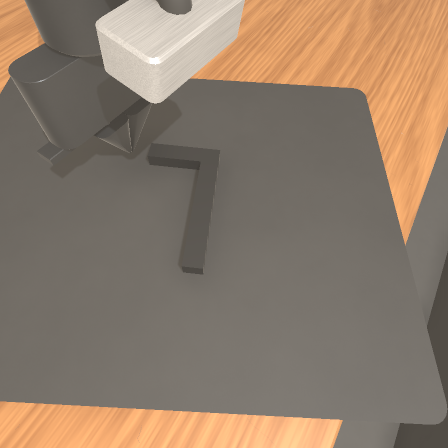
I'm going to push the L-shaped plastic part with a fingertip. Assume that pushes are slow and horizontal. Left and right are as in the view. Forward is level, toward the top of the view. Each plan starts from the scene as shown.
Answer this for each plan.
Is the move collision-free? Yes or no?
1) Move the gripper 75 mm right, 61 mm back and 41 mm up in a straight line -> Yes
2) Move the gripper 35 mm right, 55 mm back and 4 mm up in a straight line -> Yes
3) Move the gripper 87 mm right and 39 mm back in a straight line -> No
